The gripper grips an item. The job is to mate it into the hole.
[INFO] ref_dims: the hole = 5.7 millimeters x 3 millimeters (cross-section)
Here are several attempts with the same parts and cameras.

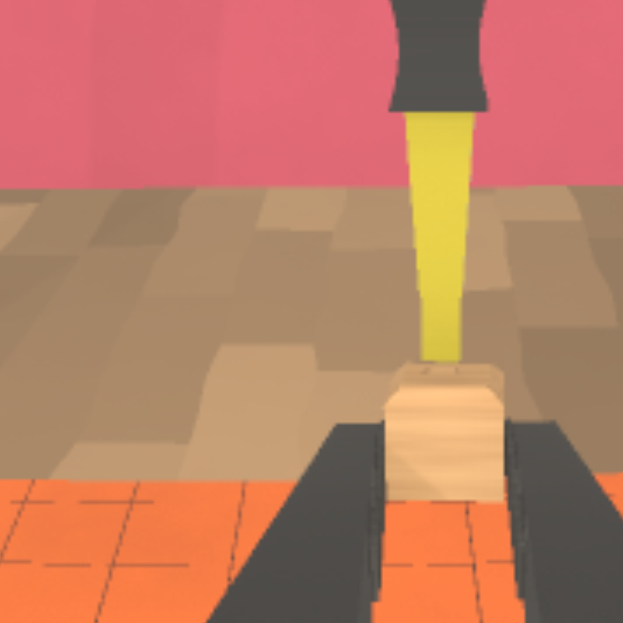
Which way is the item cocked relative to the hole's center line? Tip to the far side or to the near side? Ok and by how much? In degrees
0°
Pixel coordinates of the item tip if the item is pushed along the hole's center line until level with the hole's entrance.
(441, 369)
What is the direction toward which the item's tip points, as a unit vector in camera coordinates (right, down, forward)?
[0.00, 0.99, 0.13]

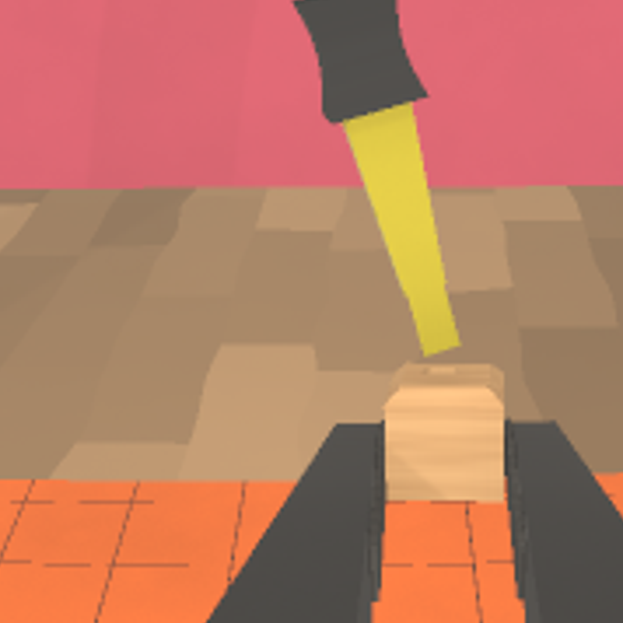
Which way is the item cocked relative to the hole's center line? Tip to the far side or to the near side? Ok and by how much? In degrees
far side, 4°
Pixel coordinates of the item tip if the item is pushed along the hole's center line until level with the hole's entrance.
(441, 372)
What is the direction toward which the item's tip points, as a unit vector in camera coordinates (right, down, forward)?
[0.25, 0.95, 0.21]

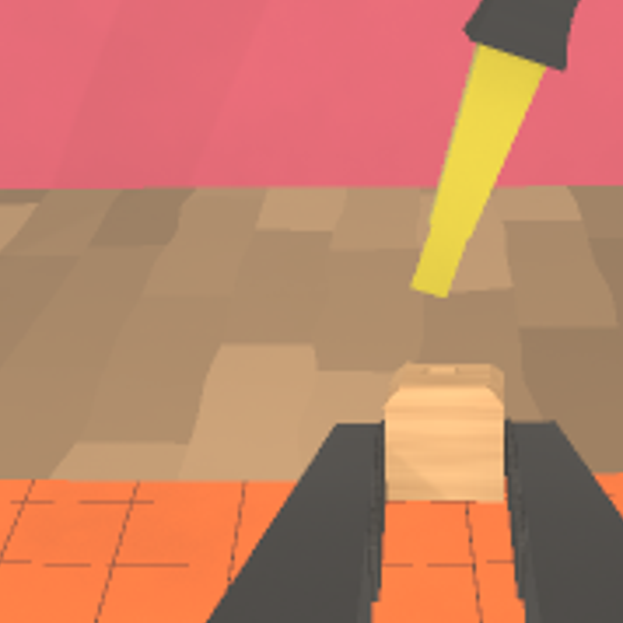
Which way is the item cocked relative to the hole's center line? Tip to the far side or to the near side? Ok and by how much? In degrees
far side, 4°
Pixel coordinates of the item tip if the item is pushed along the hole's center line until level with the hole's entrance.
(428, 370)
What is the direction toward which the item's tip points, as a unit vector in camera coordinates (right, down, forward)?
[-0.33, 0.93, 0.19]

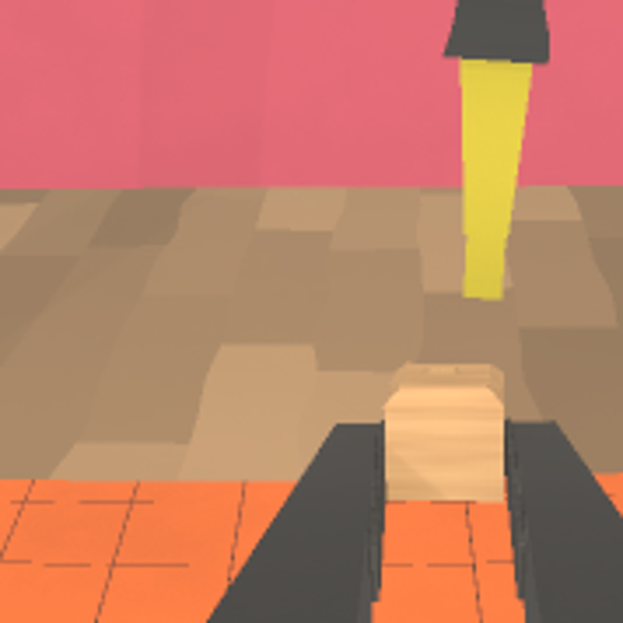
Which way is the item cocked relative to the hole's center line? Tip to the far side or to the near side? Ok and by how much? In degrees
far side, 13°
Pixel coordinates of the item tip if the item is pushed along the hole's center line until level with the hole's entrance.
(483, 372)
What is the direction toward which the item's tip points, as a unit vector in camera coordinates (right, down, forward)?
[-0.05, 0.93, 0.36]

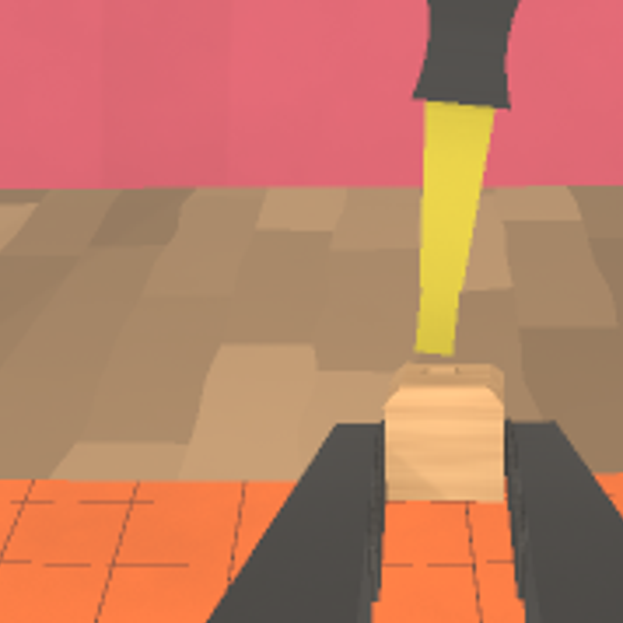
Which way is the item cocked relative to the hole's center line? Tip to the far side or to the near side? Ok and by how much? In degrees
0°
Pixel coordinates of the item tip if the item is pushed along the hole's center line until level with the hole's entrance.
(434, 370)
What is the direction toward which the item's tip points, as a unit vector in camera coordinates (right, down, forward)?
[-0.11, 0.99, 0.13]

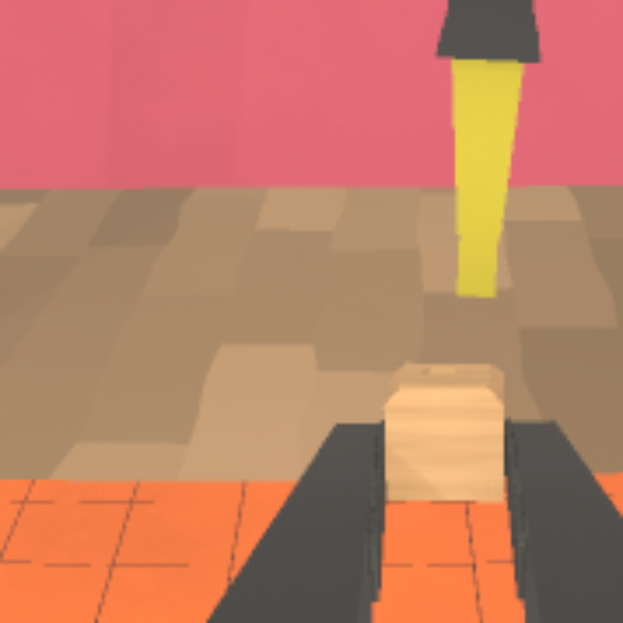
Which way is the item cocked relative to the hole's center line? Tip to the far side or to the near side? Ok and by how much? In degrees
far side, 13°
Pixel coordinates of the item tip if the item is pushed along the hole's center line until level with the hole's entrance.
(476, 369)
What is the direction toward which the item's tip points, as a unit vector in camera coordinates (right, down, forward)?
[-0.05, 0.93, 0.36]

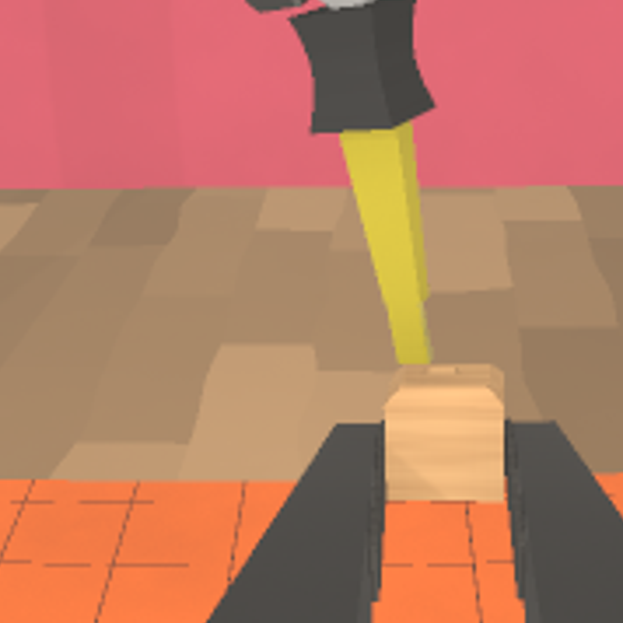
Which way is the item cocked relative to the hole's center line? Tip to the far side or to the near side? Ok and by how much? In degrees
far side, 5°
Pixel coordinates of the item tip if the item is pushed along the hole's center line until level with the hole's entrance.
(418, 364)
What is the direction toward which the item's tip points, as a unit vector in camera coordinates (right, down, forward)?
[0.16, 0.96, 0.22]

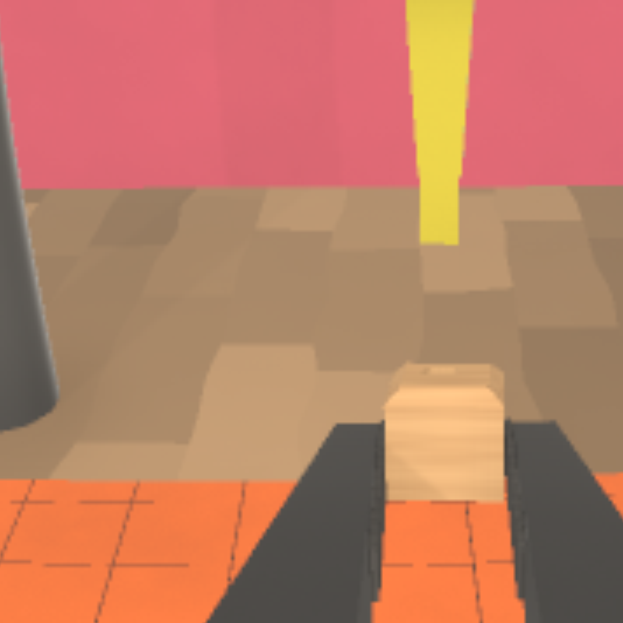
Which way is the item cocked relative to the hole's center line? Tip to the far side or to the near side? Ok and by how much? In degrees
near side, 1°
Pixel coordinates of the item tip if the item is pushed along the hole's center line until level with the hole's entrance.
(441, 369)
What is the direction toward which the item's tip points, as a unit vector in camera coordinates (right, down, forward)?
[0.00, 0.99, 0.13]
